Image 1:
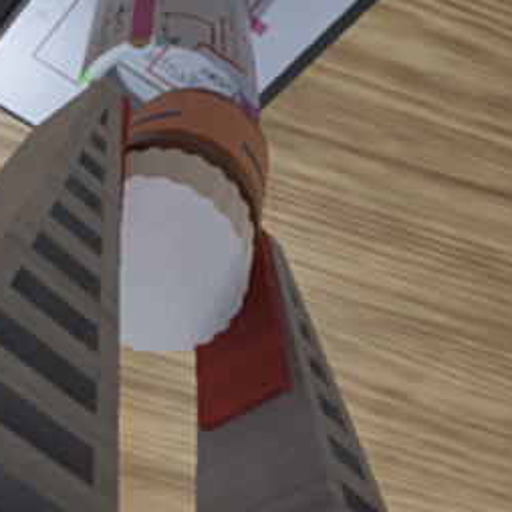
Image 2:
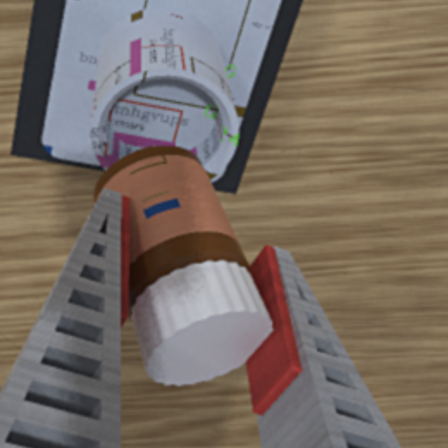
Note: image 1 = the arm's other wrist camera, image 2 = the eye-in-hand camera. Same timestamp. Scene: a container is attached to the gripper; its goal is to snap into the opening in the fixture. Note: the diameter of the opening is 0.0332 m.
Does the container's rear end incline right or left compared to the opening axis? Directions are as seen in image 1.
Left

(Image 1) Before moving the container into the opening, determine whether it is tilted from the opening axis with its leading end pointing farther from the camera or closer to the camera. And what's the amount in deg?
19° farther

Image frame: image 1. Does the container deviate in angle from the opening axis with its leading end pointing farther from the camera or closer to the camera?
Farther
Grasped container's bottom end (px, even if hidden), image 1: (195, 155)
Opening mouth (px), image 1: (166, 115)
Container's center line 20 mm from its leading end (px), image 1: (180, 193)
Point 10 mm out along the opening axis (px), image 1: (164, 144)
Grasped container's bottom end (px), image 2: (147, 180)
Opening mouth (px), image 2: (164, 134)
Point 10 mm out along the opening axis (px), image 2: (166, 154)
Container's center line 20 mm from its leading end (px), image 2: (170, 242)
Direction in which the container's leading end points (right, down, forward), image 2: [-0.27, -0.63, 0.73]
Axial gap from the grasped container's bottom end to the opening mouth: 15.5 mm
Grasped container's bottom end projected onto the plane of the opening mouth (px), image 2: (146, 147)
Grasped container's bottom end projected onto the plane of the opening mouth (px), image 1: (195, 110)
